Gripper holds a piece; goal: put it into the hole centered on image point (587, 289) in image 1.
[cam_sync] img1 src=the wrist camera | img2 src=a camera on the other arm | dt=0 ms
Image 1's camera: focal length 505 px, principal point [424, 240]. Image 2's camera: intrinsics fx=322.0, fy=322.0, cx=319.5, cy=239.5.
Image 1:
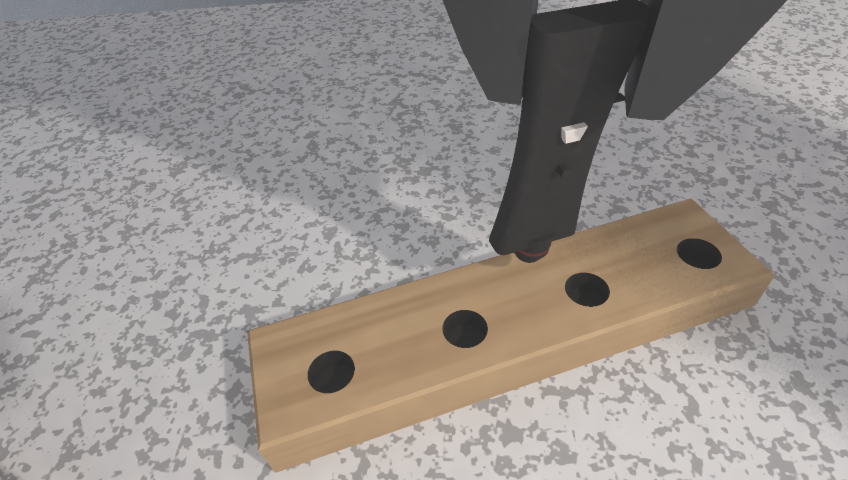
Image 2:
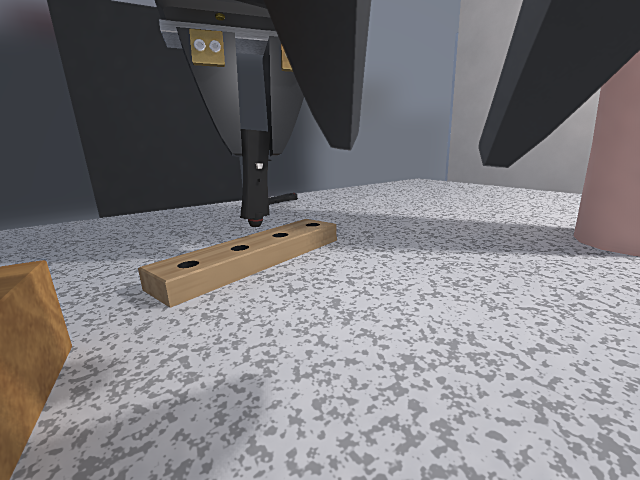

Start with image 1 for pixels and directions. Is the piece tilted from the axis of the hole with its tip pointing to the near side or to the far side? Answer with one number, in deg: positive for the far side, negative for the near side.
1
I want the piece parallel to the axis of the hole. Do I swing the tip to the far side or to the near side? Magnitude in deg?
Near side, 1°
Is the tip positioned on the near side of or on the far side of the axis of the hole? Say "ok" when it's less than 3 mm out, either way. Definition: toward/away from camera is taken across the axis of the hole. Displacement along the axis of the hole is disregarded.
ok
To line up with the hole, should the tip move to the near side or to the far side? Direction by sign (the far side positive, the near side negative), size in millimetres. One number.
-1.8
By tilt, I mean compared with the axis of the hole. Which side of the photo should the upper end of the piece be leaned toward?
The left.
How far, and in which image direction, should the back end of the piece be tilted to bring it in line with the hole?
6° to the left
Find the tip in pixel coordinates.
[527, 252]
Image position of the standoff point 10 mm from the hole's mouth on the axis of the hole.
[593, 264]
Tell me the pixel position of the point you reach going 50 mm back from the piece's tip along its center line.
[574, 82]
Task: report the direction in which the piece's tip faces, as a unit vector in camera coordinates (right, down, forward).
[-0.02, 0.66, 0.75]
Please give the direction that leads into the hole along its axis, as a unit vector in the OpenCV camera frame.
[0.07, 0.69, 0.72]
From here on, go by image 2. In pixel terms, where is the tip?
[255, 226]
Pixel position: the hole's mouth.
[280, 235]
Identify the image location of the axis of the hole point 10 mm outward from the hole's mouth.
[279, 221]
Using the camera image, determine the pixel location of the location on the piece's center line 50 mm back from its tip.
[255, 151]
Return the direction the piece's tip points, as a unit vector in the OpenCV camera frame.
[-0.06, 0.96, 0.28]
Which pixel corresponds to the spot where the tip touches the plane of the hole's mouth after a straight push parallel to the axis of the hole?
[256, 236]
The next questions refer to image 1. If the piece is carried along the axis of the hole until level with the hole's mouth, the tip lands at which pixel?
[525, 271]
